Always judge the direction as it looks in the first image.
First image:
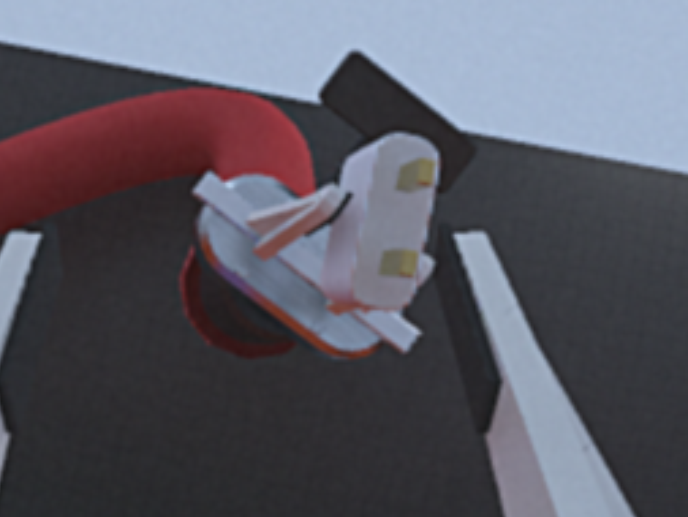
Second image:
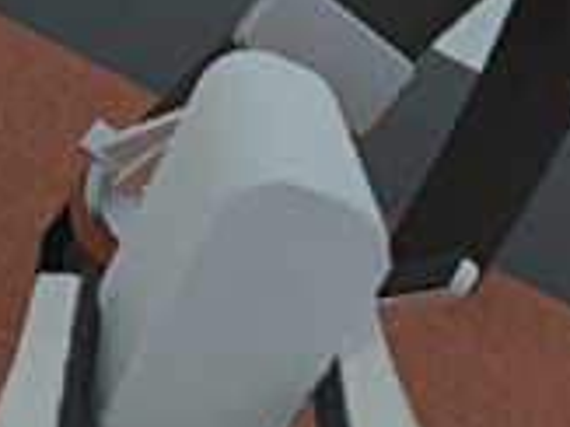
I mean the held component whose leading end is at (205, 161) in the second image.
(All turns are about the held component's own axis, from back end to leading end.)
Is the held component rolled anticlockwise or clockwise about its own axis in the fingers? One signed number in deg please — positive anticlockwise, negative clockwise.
25
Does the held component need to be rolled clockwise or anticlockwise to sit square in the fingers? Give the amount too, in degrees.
Clockwise, 25 degrees
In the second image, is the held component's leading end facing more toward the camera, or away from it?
Away
